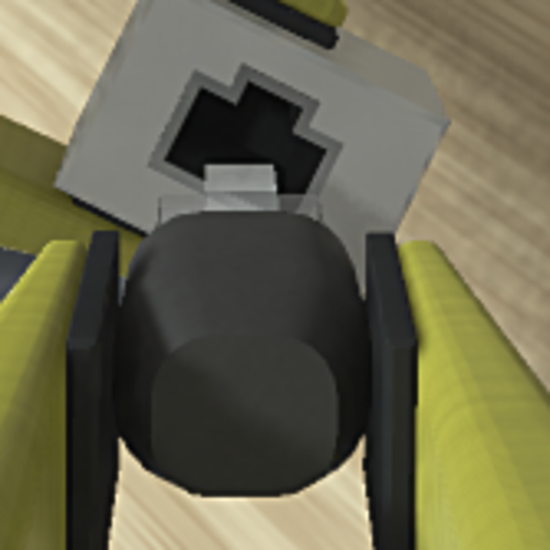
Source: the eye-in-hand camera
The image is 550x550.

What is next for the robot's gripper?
Swing the held object's tail end 3.5° away from the viewer, pivoting on its tip. Turn it 26.2° clockwise, as seen from its tail end. Shift the held object 1 mm to the right and 2 mm toward the viewer. Then slide it straight in.
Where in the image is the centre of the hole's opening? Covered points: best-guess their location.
(245, 155)
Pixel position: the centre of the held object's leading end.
(239, 239)
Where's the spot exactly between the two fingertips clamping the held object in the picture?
(242, 350)
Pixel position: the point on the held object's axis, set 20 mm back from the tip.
(241, 335)
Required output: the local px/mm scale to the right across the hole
12.1
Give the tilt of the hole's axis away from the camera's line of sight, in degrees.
16.9
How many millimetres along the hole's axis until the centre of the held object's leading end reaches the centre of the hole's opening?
14 mm
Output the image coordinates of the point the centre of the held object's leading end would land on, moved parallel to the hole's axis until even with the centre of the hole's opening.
(238, 179)
